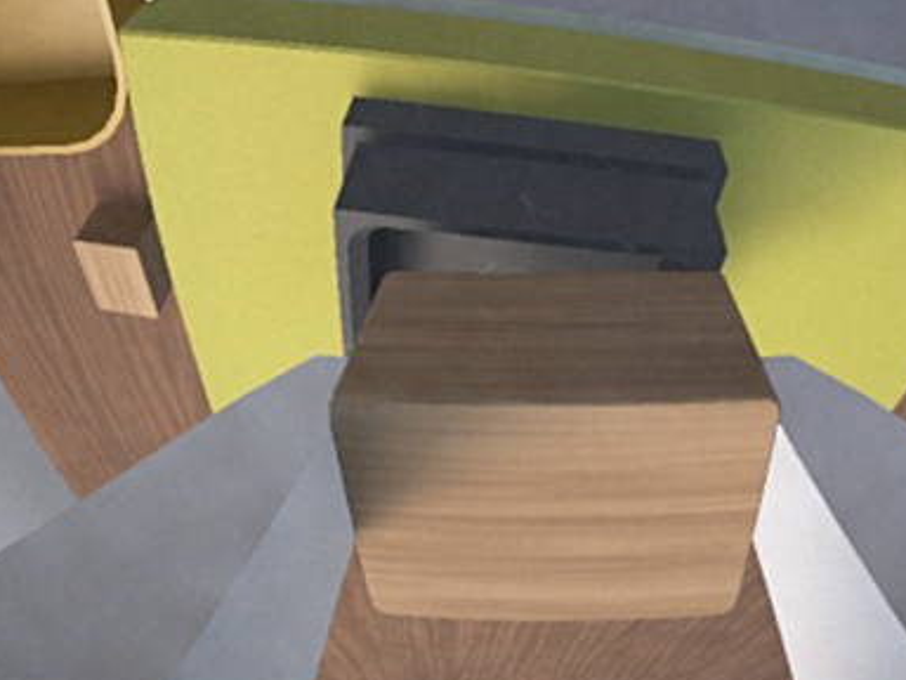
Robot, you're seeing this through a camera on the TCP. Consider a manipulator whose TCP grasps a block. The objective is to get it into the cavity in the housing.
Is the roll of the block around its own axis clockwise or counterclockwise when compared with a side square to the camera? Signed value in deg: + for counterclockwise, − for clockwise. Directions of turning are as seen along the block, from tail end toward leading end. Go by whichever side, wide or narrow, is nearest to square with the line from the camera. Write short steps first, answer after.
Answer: Across its leading end, its midline runs from (394, 380) to (714, 380)
Square to the camera, that would run from (394, 380) to (714, 380)
So it's rolled about 0°
=> 0
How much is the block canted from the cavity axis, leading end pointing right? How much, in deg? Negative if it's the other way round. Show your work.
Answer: Leading end at (554, 383)
20 mm back along its center line: (554, 513)
If it were straight, that would be at (555, 550)
The difference has a component of 3.0 px left
At about 11.16 px/mm, that's 3.0 / 11.16 = 0.3 mm
Its tail end leans asin(0.3 / 20) = 1° that way, so its leading end points right
=> 1
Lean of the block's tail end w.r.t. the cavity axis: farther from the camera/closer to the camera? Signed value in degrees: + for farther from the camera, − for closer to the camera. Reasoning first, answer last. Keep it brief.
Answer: If it were straight, the block would be seen about 53° from end-on
It's seen about 36° from end-on
Its tail end leans 53 - 36 = 17° closer to the camera, so its leading end points farther from the camera
=> -17
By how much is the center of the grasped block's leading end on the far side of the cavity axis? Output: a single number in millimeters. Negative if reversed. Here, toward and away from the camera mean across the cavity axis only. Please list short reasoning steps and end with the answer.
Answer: Leading end at (554, 383), cavity at (515, 340)
Gap along the axis ≈ 9.9 mm
Pushed straight in, it lands at (554, 316)
Its miss has a component of 24.5 px closer to the camera
Scale that way ≈ 5.46 px/mm
Offset = 24.5 / 5.46 = 4.5 mm
=> -4.5
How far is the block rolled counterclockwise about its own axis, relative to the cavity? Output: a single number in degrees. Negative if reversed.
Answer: 8
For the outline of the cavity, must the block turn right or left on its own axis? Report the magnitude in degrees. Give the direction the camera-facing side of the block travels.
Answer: Right, 8 degrees
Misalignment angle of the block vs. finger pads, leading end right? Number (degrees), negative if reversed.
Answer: 0
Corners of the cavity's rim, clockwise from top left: (364, 236), (691, 272), (634, 416), (371, 391)
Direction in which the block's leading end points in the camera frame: [0.00, -0.35, 0.94]
